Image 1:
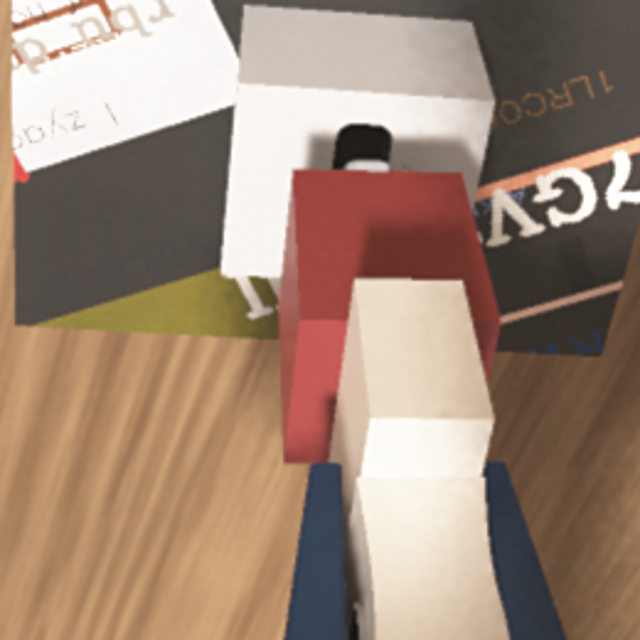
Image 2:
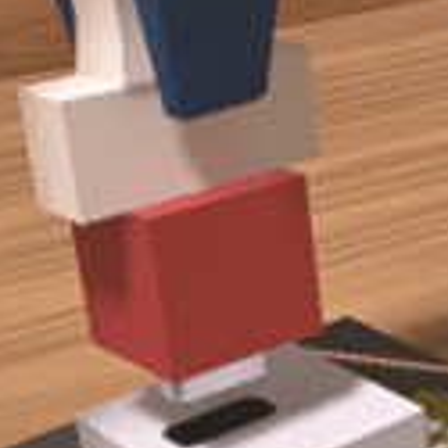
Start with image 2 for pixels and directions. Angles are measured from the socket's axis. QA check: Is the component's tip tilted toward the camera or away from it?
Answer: The tip is tilted 2.9° toward the camera.
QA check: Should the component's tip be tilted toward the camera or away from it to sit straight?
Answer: The tip should be tilted 2.9° away from the camera.
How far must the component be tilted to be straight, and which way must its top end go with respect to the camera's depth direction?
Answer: 2.9 degrees, top end toward the camera
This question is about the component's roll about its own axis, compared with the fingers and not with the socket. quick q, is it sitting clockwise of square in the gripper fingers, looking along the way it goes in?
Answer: yes
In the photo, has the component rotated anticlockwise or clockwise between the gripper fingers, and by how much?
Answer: It has rotated 5.6° clockwise between the fingers.
